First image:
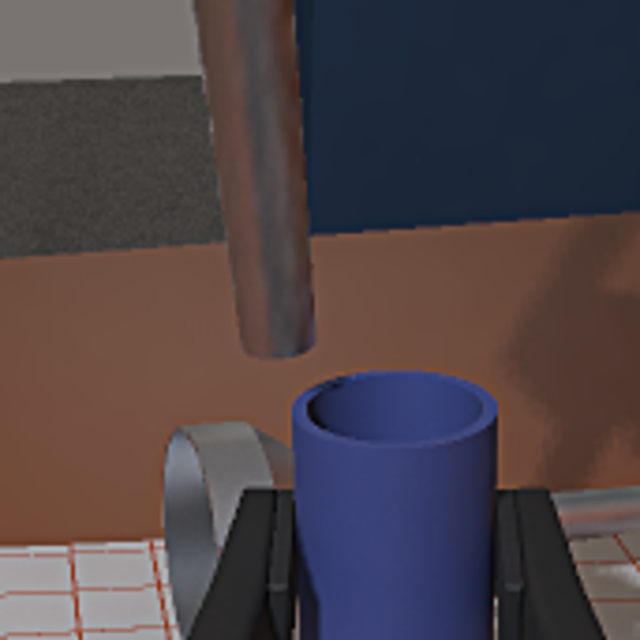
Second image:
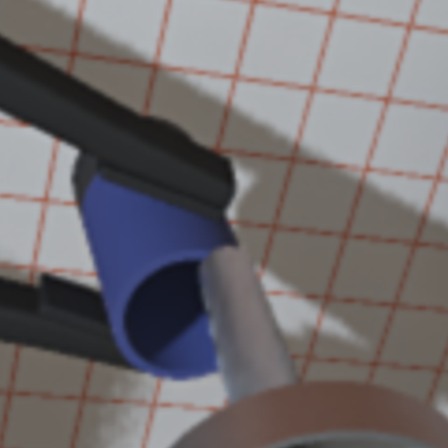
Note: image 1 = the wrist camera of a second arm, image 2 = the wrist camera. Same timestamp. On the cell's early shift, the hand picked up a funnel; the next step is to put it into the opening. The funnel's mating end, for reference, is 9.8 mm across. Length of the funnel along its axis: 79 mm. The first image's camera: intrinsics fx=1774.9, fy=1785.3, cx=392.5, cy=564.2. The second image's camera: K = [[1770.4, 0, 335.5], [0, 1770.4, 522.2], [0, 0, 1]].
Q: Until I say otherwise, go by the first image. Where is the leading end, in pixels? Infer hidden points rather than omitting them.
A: (278, 342)
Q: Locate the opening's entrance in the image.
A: (394, 407)
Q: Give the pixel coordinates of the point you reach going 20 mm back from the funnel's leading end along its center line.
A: (259, 154)
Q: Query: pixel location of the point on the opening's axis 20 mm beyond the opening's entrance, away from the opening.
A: (392, 220)
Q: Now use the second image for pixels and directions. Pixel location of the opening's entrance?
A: (187, 316)
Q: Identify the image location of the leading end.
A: (227, 273)
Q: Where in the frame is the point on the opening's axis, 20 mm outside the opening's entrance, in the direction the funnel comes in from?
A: (214, 393)
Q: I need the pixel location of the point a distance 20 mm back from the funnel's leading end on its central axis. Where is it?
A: (248, 340)
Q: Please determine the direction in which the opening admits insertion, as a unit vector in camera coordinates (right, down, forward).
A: [-0.25, -0.61, 0.75]
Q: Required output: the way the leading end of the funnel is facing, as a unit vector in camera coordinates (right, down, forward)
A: [-0.18, -0.54, 0.82]
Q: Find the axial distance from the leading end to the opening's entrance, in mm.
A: 7.5 mm
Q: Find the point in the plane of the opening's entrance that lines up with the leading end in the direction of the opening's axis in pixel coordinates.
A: (216, 246)
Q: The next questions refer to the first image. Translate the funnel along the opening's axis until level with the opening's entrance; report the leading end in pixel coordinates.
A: (281, 410)
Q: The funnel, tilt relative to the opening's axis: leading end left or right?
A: Right
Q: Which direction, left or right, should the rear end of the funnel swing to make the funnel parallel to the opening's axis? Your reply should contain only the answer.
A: Right
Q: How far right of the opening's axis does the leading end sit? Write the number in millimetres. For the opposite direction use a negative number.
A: -11.9
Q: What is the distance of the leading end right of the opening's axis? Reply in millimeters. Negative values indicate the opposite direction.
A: -11.9
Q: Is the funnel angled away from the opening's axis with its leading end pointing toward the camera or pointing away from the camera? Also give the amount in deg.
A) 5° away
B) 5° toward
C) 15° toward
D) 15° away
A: A
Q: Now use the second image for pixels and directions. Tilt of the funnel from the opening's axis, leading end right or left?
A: Right
